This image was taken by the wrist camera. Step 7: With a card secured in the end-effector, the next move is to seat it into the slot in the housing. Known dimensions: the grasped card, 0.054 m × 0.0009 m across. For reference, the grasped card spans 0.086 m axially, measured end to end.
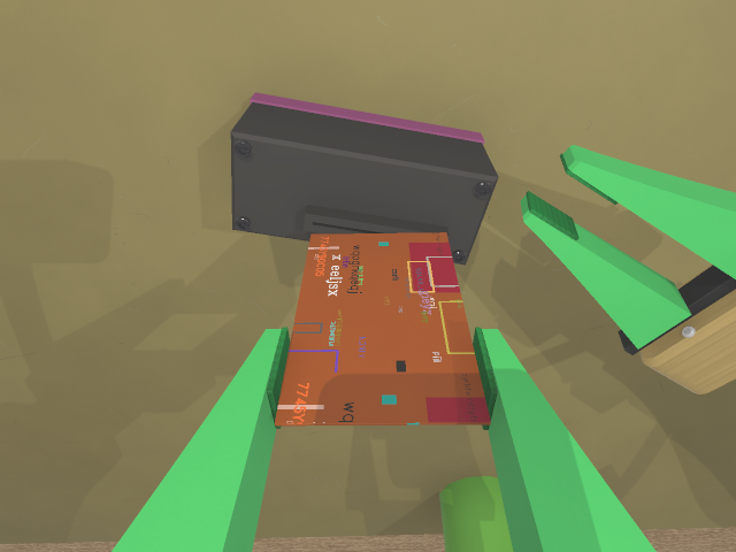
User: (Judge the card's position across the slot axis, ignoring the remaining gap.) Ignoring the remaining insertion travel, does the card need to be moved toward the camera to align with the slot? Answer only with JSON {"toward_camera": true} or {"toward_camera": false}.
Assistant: {"toward_camera": false}
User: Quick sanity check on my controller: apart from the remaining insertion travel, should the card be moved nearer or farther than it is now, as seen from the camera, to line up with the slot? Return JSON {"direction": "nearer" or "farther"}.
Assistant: {"direction": "farther"}
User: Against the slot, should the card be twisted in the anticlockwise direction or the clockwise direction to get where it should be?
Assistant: clockwise
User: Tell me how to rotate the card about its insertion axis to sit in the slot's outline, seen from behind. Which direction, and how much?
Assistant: Clockwise, 10.9 degrees
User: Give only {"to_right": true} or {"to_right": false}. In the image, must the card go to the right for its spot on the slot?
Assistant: {"to_right": false}
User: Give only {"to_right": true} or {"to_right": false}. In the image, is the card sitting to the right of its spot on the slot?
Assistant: {"to_right": true}
